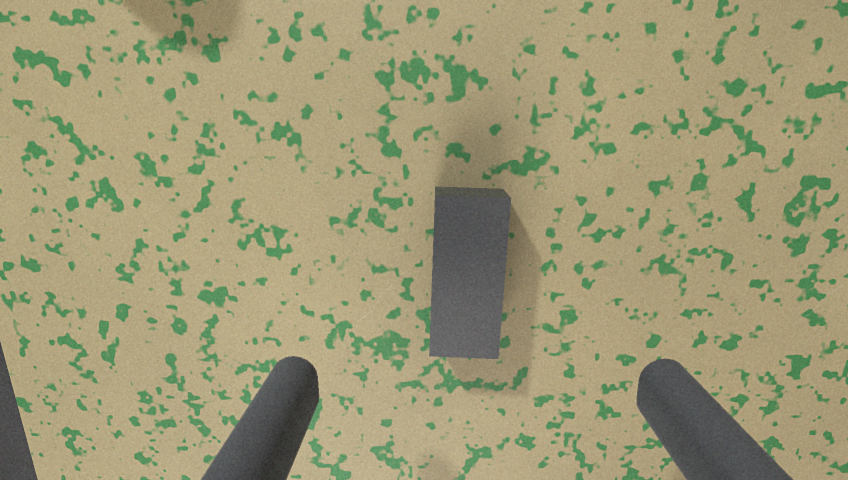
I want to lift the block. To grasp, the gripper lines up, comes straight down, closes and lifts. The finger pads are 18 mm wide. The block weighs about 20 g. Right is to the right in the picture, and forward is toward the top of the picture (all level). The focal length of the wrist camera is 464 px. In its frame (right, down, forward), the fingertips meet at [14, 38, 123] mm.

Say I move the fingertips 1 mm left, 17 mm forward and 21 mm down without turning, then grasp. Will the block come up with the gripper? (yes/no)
no

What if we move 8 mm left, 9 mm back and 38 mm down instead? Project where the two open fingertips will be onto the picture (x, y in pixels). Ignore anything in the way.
[324, 344] and [562, 346]

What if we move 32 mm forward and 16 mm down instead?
[327, 250] and [625, 250]

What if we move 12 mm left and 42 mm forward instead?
[259, 231] and [603, 231]
